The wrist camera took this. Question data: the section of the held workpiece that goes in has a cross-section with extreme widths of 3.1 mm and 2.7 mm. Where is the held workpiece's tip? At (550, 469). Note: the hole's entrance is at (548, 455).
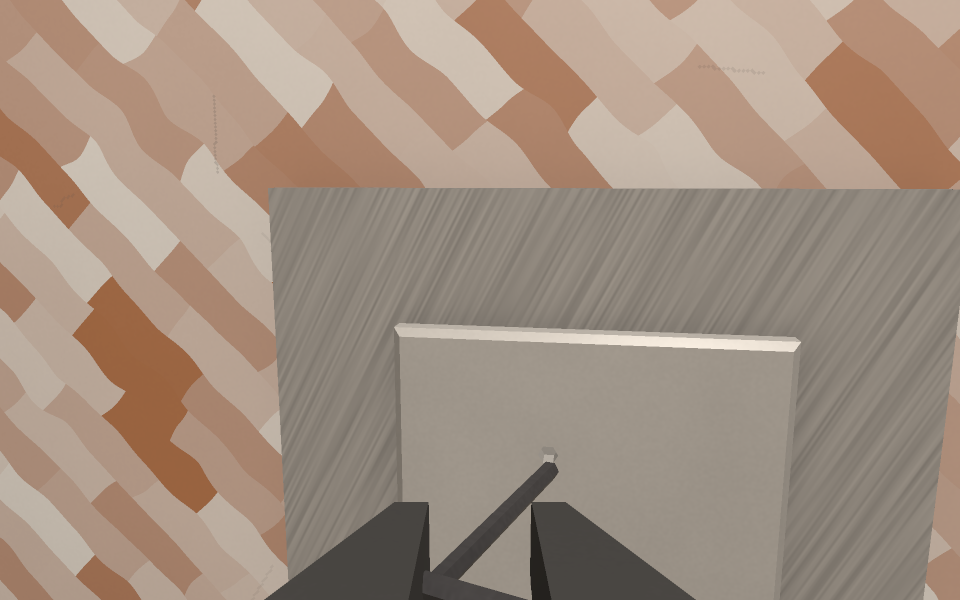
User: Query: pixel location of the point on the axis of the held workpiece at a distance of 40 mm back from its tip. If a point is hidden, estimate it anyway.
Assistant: (427, 594)

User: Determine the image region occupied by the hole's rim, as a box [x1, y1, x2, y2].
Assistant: [538, 446, 557, 463]

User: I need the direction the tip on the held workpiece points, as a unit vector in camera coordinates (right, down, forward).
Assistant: [0.44, -0.13, 0.89]

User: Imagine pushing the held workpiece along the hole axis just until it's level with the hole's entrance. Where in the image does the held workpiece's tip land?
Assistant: (551, 463)

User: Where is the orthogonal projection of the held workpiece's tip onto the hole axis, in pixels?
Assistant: (546, 461)

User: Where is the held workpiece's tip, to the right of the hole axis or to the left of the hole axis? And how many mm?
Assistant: right, 0.8 mm

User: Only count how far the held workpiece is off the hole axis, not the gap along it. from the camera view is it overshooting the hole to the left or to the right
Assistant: to the right

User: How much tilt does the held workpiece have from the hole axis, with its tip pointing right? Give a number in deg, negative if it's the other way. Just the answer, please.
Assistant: 17

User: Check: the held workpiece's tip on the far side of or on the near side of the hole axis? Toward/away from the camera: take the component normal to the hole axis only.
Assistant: far side

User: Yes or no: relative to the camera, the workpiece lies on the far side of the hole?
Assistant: Yes

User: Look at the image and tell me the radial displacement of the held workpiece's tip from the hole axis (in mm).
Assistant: 1.5 mm
